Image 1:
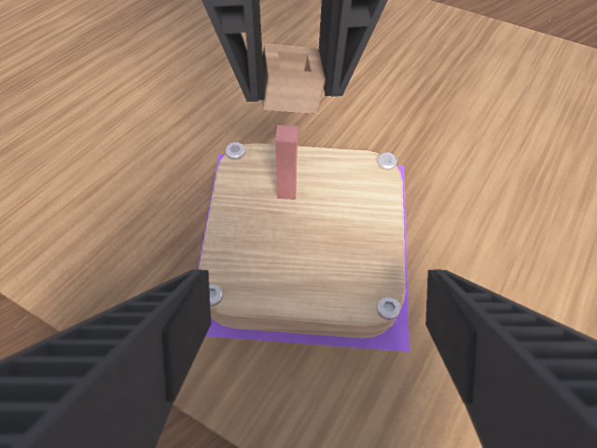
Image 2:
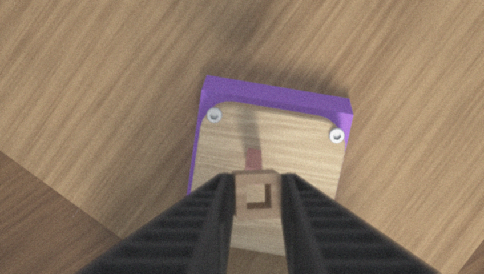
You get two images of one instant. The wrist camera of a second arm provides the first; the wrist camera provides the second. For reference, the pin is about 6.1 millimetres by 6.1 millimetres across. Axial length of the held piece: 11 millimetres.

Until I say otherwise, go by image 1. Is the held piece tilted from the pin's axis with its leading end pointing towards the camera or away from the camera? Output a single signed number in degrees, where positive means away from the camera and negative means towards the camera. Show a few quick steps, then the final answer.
If it were straight, the held piece would be seen about 44° from end-on
It's seen about 55° from end-on
Its tail end leans 55 - 44 = 11° away from the camera, so its leading end points towards the camera
So: -11
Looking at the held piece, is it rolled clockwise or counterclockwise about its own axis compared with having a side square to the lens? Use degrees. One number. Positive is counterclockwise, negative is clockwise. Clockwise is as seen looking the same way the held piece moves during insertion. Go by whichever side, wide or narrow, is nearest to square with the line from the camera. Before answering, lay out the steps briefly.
Across its leading end, its midline runs from (260, 93) to (313, 97)
Square to the camera, that would run from (261, 90) to (314, 101)
So it's rolled about 12° counterclockwise
So: 12
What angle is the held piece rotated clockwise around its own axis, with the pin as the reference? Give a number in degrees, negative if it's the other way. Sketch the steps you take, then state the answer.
Across its leading end, its midline runs from (260, 93) to (313, 97)
Matched to the pin, that would run from (261, 91) to (314, 100)
So it's rolled about 10° counterclockwise
So: -10
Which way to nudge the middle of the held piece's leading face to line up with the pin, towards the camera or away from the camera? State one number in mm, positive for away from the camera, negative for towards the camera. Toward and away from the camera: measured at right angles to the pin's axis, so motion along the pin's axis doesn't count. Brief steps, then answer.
Image 1: leading end at (287, 95), pin at (286, 133)
Image 2: leading end at (253, 190), pin at (252, 176)
Let g be the gap along the axis, d the offset away from image 1's camera, and s the offset to the right in image 1
s ≈ 0.3 mm
In image 1 it looks 9.9 mm out along the axis: 0.65 g + 0.76 d = 9.9
In image 2 it looks 4.8 mm out along the axis: 0.31 g - 0.95 d + 0.05 s = 4.8
Solving: g = 15.3 mm, d = 0.0 mm
So: 0.0
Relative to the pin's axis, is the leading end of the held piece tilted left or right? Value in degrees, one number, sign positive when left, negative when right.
9
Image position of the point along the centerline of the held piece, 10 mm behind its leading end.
(293, 63)
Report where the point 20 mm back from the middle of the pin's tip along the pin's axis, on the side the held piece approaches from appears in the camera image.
(286, 83)
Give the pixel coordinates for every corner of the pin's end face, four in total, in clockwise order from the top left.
(277, 124), (298, 126), (296, 142), (275, 141)
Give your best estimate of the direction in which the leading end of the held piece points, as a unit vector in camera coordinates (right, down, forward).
[-0.17, 0.65, 0.74]
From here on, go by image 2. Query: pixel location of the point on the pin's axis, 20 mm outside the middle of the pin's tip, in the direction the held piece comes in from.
(252, 195)
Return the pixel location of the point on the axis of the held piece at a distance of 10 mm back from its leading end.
(258, 196)
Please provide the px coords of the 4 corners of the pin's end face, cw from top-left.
(246, 167), (262, 170), (259, 185), (243, 182)
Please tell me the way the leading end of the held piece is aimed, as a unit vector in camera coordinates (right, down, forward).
[-0.14, -0.06, 0.99]
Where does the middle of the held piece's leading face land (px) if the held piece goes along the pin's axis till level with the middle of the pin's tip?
(253, 176)
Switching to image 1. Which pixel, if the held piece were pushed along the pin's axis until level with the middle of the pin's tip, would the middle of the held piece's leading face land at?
(287, 133)
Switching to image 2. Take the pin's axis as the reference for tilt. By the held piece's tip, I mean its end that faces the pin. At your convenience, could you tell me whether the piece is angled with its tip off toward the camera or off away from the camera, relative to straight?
Away
